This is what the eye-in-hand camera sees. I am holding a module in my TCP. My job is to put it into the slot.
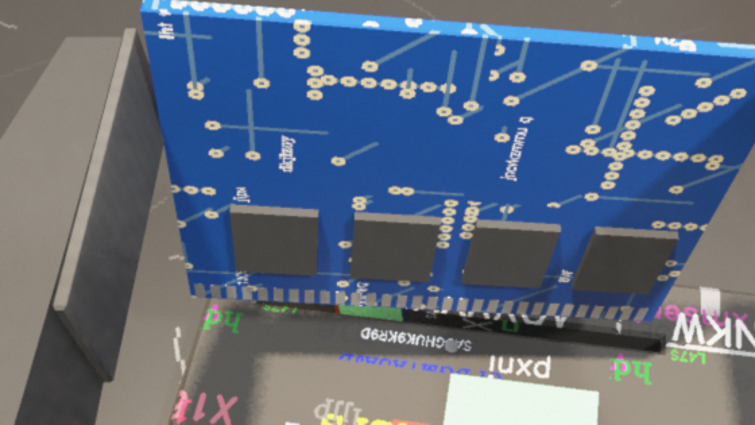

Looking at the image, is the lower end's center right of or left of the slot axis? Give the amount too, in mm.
4 mm left

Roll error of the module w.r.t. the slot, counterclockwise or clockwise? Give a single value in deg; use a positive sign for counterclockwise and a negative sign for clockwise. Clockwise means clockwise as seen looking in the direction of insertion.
8

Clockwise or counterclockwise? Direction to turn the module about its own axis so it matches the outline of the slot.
clockwise

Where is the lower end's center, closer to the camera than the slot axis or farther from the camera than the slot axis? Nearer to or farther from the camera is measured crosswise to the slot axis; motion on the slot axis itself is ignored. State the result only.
closer

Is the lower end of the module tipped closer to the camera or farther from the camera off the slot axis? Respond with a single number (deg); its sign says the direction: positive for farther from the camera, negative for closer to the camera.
1

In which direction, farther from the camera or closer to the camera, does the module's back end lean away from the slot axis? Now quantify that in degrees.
1 degree closer

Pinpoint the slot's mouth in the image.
(455, 319)

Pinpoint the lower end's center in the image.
(426, 304)

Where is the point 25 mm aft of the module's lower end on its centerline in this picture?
(445, 208)

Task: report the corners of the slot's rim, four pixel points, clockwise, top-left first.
(262, 289), (658, 337), (657, 350), (258, 301)

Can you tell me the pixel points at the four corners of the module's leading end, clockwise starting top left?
(201, 287), (643, 310), (644, 321), (199, 298)

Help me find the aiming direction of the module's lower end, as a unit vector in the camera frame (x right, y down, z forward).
[-0.12, 0.62, 0.78]

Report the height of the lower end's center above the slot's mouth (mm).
19

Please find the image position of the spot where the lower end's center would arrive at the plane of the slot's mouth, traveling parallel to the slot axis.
(430, 365)

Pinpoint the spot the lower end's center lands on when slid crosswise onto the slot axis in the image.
(453, 255)
